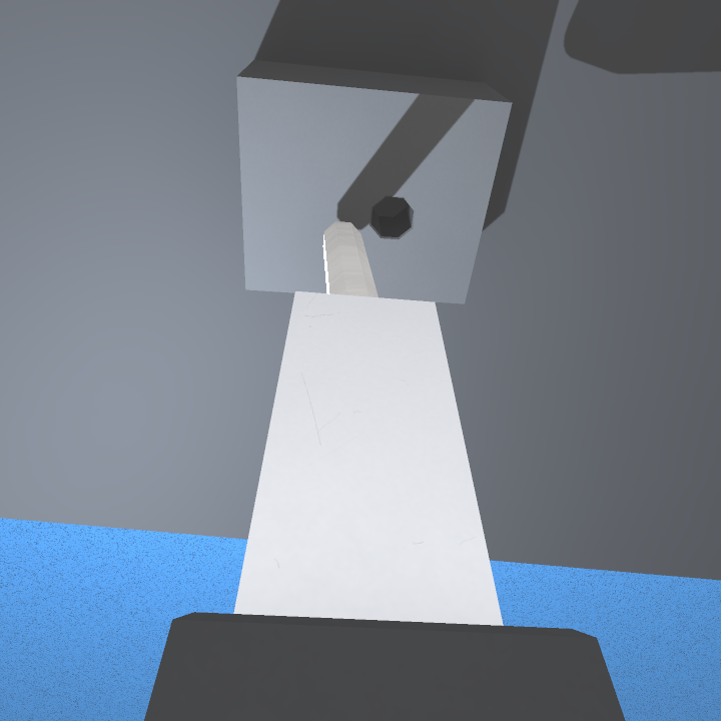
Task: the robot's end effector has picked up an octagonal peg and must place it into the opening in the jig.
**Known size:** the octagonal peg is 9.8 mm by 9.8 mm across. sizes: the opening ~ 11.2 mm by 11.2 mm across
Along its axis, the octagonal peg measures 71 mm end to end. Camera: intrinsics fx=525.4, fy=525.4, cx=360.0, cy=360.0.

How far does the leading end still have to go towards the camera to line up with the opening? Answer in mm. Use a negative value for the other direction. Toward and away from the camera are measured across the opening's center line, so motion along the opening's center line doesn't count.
1.6
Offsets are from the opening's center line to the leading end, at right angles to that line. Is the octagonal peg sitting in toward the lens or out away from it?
out
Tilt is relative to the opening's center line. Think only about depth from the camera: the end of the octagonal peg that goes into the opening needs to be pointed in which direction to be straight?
Toward the camera
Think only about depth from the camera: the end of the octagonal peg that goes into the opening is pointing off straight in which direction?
Away from the camera
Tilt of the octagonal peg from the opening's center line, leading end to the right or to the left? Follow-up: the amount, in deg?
Left, 4 degrees
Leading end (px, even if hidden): [341, 239]
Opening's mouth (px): [392, 218]
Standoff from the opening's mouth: 6.7 mm
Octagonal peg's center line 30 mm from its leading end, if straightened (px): [342, 294]
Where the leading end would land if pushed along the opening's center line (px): [341, 229]
